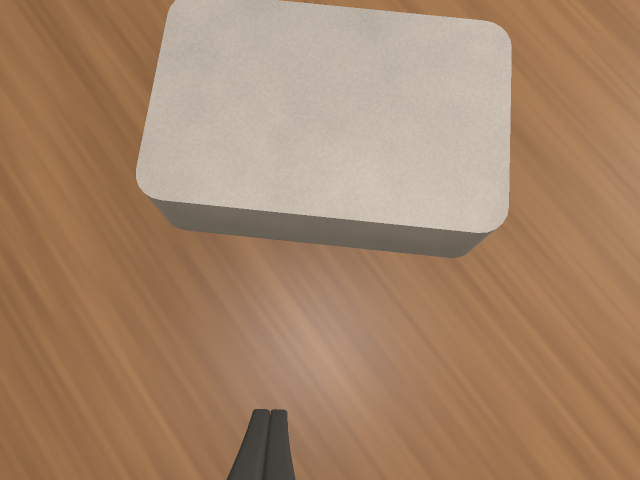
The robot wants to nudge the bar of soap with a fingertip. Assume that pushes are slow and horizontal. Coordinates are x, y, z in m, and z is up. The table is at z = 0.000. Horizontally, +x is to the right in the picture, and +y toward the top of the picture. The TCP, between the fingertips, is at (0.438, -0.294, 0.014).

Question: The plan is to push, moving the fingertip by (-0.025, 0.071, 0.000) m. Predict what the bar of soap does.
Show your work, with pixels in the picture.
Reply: The push goes from (270, 416) to (185, 143).
In the picture, it goes mostly up.
The center of mass is at (329, 129).
The push's line passes left of the center of mass.
Pushing up, left of the center of mass, turns it clockwise.
Answer: It slides, and turns clockwise by about 20° (seen from above).
